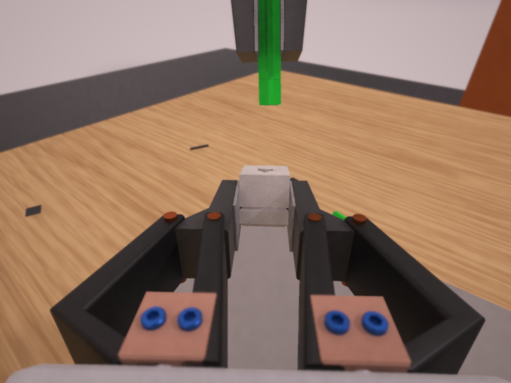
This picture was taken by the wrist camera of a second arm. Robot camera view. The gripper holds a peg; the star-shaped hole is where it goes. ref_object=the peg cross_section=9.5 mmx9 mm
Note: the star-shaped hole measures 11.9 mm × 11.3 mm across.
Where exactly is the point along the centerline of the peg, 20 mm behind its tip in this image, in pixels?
(269, 55)

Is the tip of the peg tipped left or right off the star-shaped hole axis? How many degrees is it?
2 degrees right

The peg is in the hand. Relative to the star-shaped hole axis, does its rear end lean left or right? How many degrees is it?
2 degrees left

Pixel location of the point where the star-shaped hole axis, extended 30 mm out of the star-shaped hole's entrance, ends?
(266, 101)

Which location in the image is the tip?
(270, 105)

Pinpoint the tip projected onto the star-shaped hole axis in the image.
(266, 104)

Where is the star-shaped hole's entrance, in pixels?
(265, 169)

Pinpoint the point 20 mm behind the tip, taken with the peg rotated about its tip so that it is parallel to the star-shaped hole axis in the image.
(271, 55)

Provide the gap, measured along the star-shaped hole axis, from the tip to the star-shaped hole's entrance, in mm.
28.4

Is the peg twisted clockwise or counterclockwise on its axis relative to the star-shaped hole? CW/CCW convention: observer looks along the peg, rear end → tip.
Clockwise

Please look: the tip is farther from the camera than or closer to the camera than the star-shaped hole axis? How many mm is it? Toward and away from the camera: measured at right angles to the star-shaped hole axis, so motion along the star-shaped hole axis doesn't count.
Unclear from this view: somewhere between 9.0 mm closer and 2.0 mm farther. I'd look again from closer, or from another side.

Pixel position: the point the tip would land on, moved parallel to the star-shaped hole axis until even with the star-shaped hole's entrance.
(269, 169)

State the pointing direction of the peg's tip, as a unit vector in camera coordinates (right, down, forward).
[0.02, 0.97, 0.23]

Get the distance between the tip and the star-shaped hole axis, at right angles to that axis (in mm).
1.9
